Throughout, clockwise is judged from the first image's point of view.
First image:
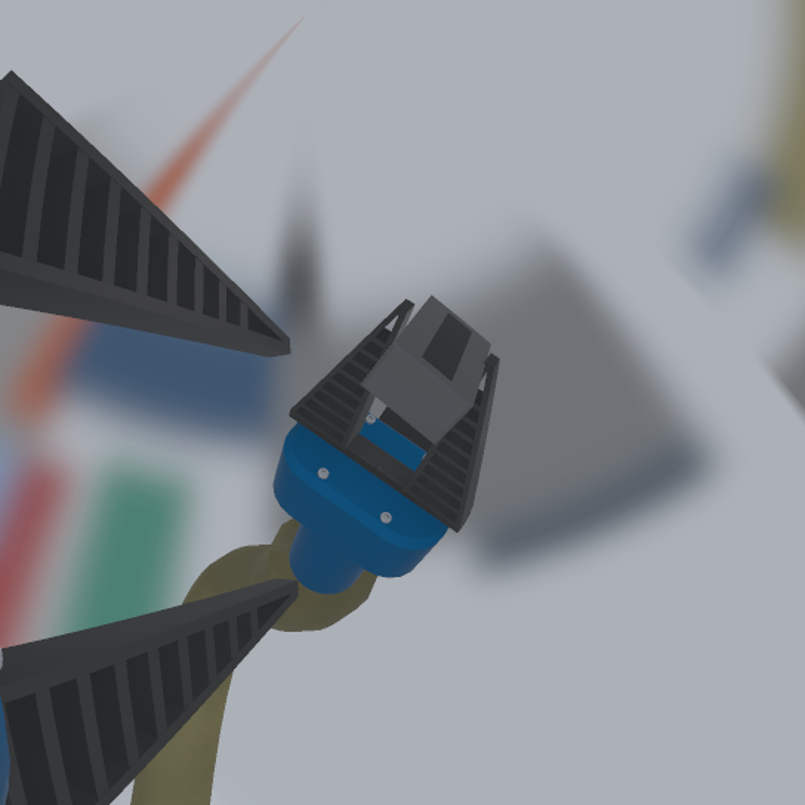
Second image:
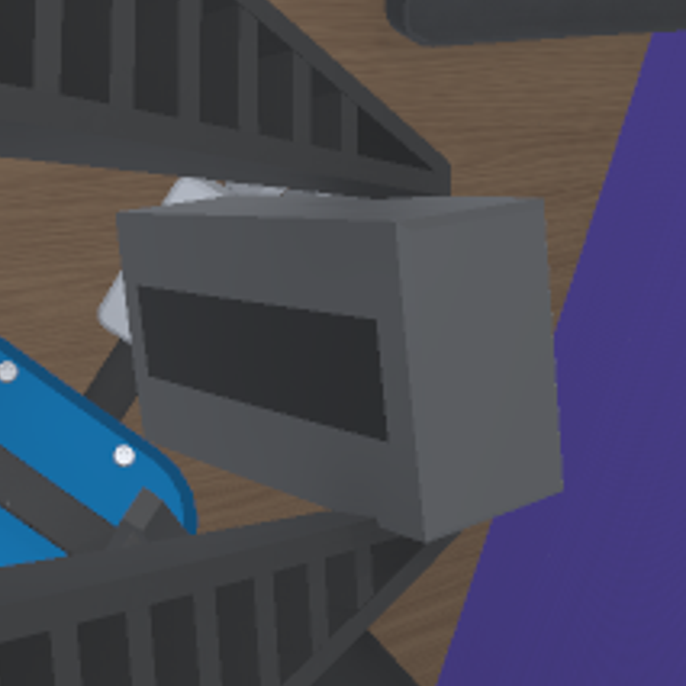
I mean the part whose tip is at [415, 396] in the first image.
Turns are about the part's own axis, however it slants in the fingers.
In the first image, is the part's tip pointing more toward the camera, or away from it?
Toward
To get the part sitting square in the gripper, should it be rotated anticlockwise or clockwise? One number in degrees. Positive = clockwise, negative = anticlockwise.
-9.8
